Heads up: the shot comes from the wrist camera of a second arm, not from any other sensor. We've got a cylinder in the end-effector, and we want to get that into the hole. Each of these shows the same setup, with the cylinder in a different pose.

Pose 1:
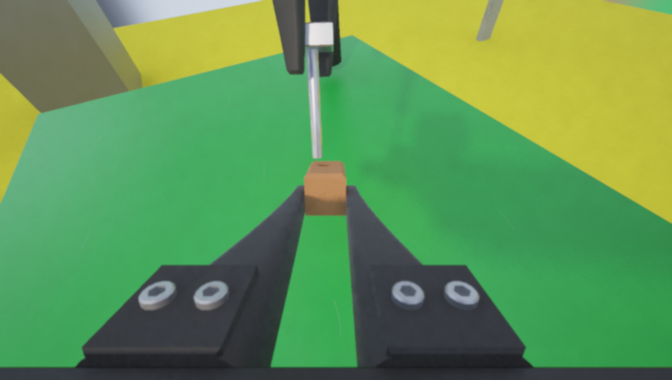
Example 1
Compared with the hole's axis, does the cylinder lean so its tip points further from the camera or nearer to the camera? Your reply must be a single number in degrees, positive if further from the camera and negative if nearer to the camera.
3.7
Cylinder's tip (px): [317, 157]
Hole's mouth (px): [323, 165]
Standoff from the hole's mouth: 3 mm

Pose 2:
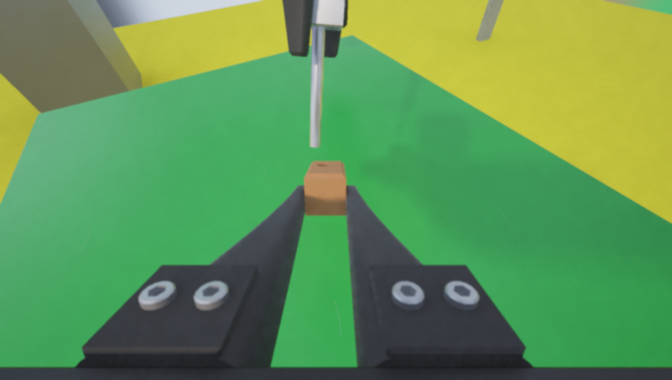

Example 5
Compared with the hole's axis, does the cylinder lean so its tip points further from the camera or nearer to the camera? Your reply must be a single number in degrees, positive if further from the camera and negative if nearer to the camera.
10.9
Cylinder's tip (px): [315, 145]
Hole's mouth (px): [323, 165]
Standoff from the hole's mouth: 8 mm

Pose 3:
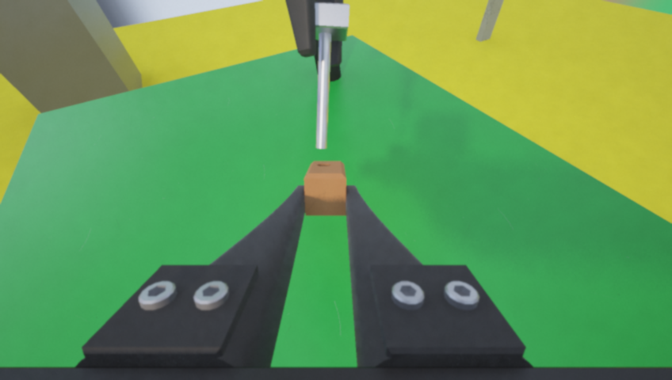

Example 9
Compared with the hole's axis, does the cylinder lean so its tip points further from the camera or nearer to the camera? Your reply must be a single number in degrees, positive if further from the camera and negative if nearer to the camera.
-1.4
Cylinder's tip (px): [321, 148]
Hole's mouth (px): [323, 165]
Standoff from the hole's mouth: 7 mm

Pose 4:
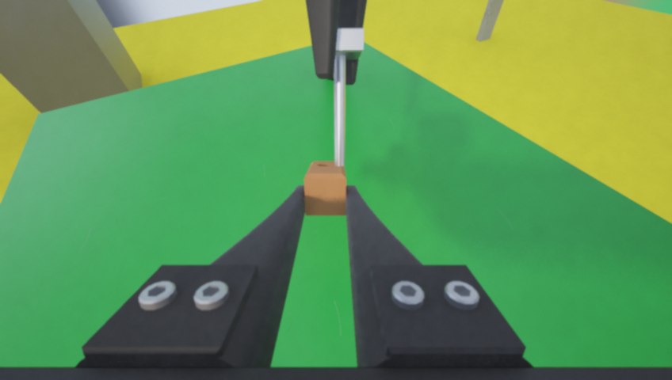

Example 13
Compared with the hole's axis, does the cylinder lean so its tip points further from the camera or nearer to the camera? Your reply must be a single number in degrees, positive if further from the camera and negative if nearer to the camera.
0.5
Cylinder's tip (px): [339, 165]
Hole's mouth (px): [323, 165]
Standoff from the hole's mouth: 0 mm

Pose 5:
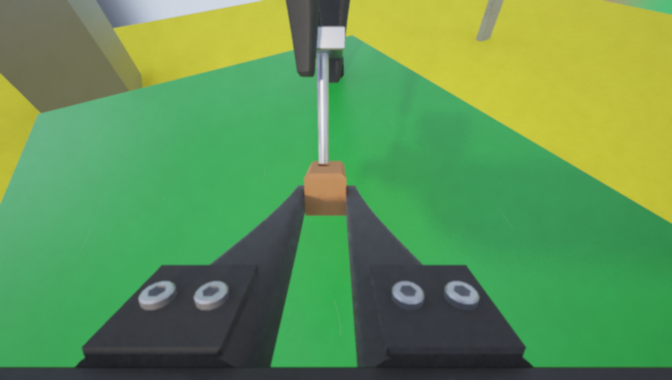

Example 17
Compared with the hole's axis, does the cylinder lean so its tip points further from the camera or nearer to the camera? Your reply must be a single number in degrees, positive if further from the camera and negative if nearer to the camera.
0.0
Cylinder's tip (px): [323, 162]
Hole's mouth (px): [323, 165]
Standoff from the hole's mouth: 1 mm

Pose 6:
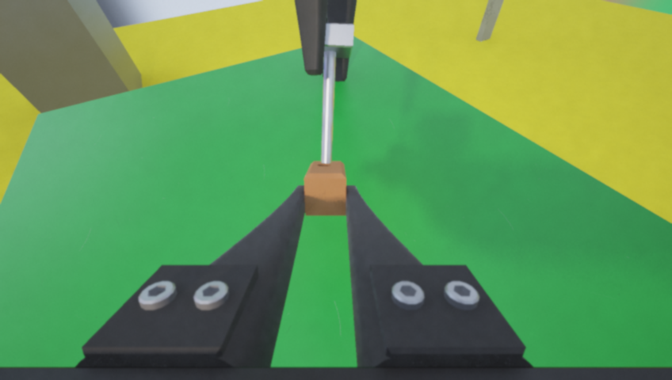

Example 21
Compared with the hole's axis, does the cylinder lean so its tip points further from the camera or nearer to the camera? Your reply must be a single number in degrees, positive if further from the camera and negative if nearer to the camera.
-2.8
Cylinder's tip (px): [326, 162]
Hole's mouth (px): [323, 165]
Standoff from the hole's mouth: 2 mm

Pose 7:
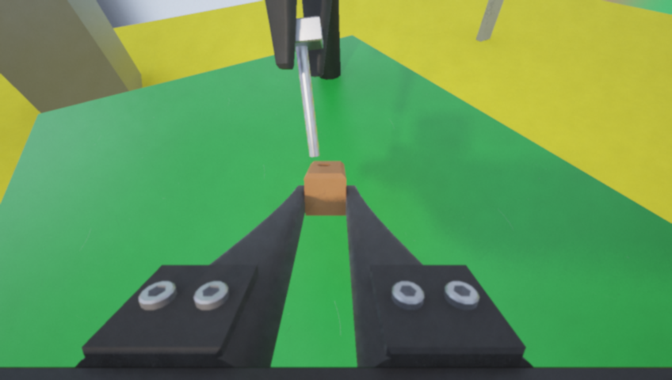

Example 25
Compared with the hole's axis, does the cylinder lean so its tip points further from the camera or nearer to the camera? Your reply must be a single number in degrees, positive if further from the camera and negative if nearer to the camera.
1.1
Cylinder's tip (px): [314, 155]
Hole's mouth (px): [323, 165]
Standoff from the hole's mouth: 4 mm

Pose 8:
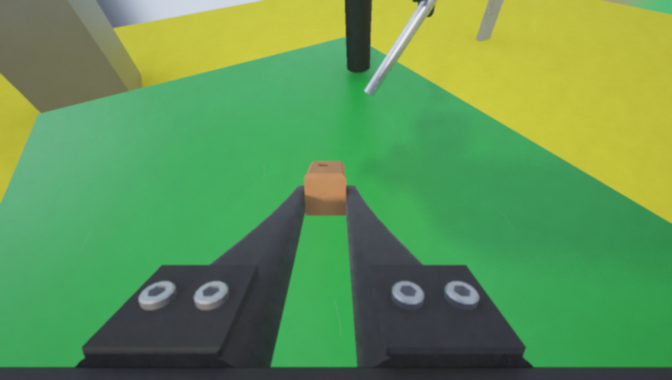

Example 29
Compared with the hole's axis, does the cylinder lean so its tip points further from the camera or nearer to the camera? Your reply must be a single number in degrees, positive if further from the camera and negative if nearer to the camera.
14.5
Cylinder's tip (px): [368, 93]
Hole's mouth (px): [323, 165]
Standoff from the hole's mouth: 28 mm
